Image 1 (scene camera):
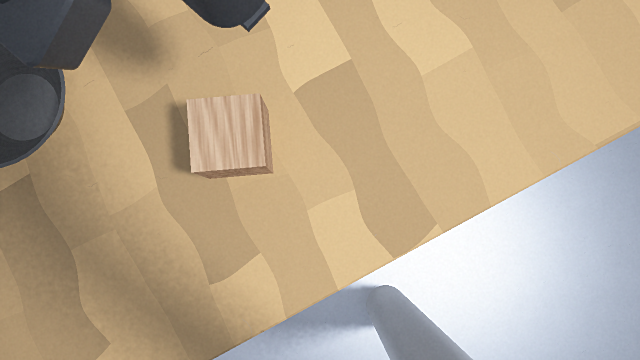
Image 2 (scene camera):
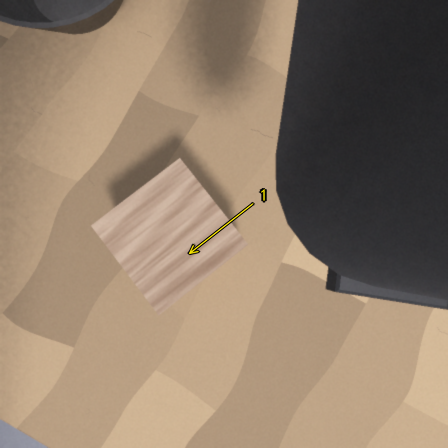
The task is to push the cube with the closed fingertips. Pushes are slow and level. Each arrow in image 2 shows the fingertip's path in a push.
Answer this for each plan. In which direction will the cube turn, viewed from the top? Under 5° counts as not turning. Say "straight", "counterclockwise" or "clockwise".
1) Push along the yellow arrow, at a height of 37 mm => clockwise
